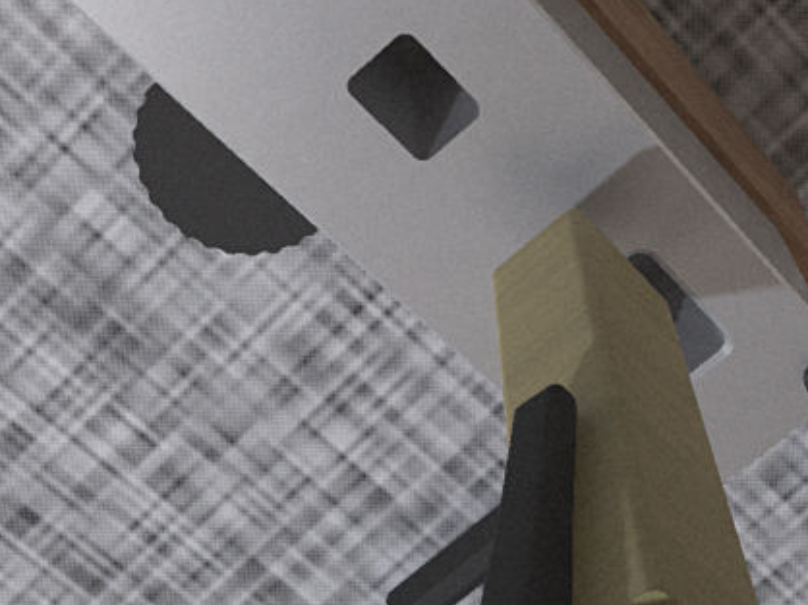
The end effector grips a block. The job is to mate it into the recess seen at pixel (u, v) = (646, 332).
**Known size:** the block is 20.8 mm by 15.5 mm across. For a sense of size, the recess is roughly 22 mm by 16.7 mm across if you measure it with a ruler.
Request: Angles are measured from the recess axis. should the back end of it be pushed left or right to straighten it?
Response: right

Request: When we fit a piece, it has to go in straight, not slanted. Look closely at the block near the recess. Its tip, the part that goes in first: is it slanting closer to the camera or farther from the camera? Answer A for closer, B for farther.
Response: B

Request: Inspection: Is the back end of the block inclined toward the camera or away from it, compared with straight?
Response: The back end is inclined 3° toward the camera.

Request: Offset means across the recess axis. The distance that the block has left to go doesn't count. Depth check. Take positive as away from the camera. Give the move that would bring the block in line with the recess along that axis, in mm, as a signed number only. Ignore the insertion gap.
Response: +19

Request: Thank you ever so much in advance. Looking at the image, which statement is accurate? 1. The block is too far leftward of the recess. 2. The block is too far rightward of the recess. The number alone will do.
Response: 1

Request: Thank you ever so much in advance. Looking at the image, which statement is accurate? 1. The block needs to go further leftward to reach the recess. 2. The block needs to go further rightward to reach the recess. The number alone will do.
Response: 2

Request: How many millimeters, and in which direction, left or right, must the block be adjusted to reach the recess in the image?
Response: 7 mm, right
